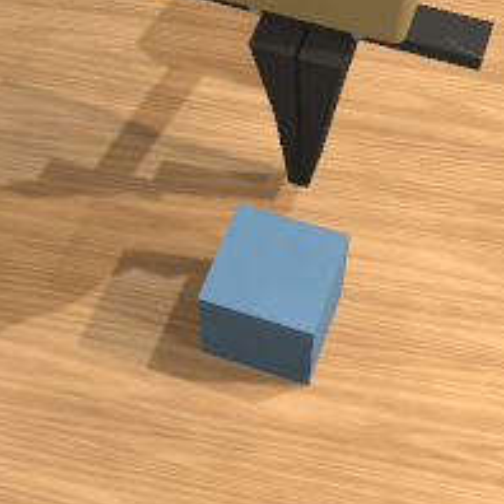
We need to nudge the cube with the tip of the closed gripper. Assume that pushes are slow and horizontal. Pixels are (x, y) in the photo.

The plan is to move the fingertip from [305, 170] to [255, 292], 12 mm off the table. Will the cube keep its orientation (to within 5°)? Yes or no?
No
